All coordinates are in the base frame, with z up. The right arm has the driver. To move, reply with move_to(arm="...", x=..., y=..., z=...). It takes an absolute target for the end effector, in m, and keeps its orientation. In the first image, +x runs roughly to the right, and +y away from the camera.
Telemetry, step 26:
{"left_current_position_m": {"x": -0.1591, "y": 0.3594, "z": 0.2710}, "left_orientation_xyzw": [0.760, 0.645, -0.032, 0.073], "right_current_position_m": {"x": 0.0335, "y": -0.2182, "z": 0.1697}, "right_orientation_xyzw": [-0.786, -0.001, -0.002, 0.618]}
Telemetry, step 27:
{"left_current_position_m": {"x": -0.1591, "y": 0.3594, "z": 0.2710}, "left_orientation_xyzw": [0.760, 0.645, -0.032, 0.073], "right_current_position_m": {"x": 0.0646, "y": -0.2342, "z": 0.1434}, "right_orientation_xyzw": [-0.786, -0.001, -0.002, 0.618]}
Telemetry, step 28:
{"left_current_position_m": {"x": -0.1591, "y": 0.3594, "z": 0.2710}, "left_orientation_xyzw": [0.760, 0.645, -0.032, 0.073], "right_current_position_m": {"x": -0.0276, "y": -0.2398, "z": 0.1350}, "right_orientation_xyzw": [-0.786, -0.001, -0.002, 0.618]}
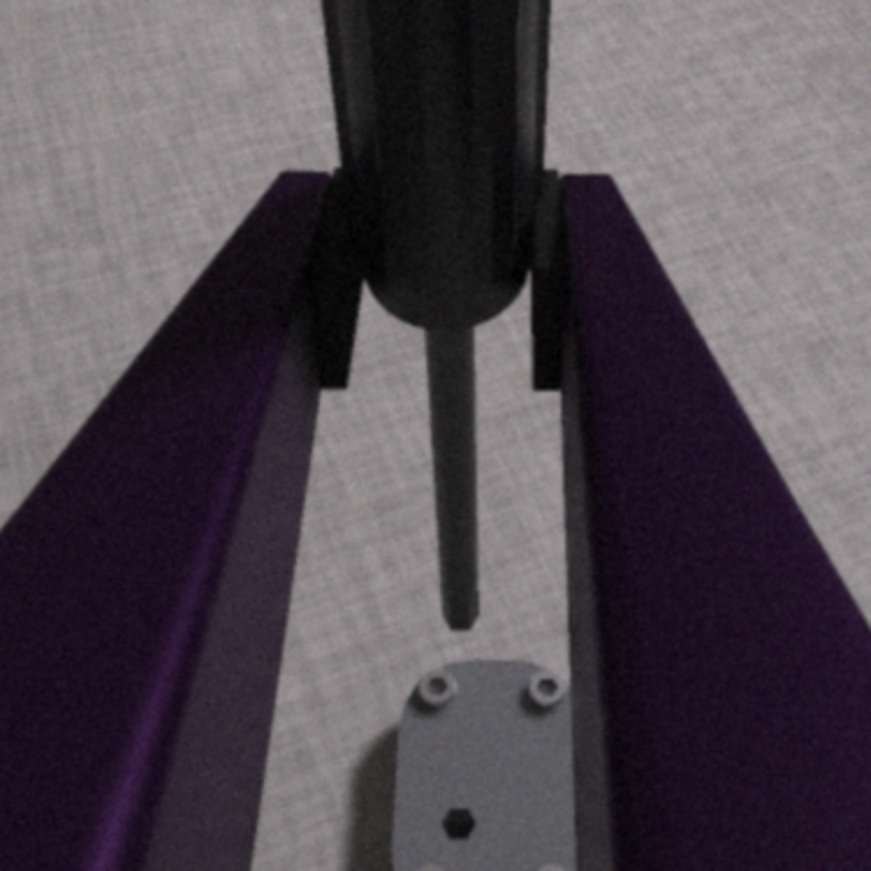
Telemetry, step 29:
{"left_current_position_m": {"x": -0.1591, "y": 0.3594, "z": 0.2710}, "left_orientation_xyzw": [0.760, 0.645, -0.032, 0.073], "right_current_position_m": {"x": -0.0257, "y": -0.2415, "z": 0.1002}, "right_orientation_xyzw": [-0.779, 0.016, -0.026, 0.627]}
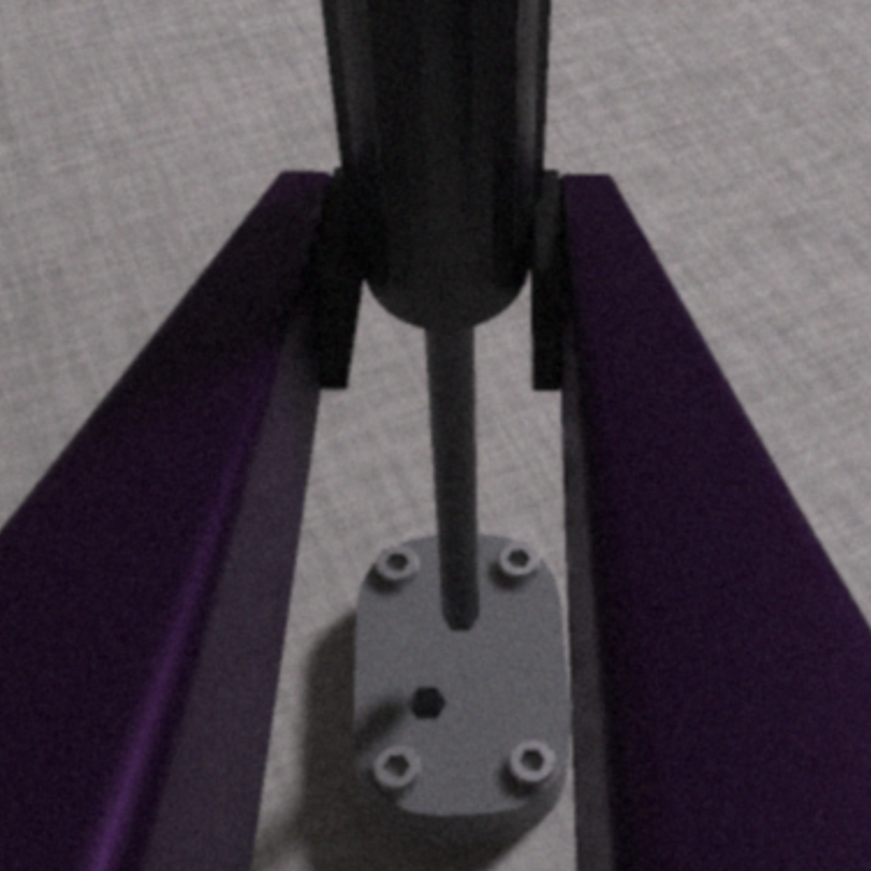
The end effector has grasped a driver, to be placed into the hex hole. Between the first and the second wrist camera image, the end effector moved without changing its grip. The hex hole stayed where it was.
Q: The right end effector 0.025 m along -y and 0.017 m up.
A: move_to(arm="right", x=-0.0257, y=-0.2665, z=0.1172)
